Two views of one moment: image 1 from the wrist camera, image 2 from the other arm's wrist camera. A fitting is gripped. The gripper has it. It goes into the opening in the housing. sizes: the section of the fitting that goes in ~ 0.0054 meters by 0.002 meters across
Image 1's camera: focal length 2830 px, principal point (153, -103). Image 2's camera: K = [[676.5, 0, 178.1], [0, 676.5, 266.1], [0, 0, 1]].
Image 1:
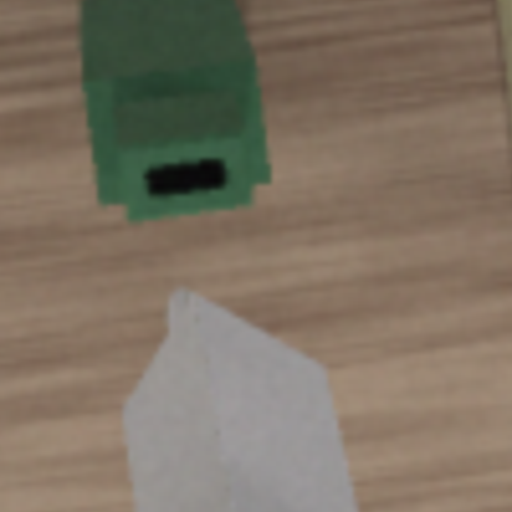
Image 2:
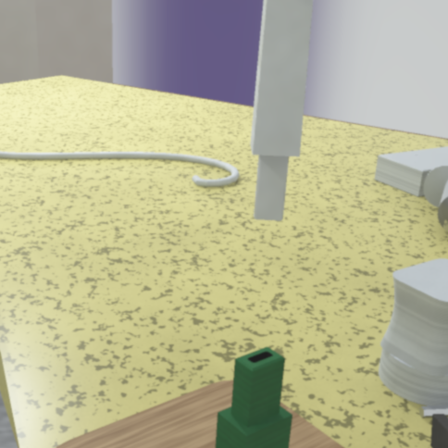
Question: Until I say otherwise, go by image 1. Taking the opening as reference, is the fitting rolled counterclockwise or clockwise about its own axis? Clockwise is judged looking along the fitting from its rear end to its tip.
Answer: Clockwise
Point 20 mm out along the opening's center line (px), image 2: (268, 267)
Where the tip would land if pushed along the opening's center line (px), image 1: (187, 197)
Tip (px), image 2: (268, 218)
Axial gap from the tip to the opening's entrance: 29.5 mm
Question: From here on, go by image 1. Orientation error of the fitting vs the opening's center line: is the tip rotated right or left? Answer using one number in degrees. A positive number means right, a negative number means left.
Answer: 0.0
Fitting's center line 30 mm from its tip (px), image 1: (243, 500)
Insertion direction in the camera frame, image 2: [-0.03, 0.91, 0.41]
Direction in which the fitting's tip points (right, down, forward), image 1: [-0.03, -0.14, 0.99]
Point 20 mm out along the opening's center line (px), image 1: (200, 254)
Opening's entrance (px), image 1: (186, 177)
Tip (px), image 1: (210, 320)
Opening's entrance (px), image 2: (260, 356)
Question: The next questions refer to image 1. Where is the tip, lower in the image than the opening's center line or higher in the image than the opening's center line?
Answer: Lower
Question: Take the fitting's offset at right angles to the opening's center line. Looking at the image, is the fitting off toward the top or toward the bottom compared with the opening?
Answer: It's off toward the bottom of the image.
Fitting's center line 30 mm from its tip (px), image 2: (283, 51)
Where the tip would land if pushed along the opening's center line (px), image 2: (256, 353)
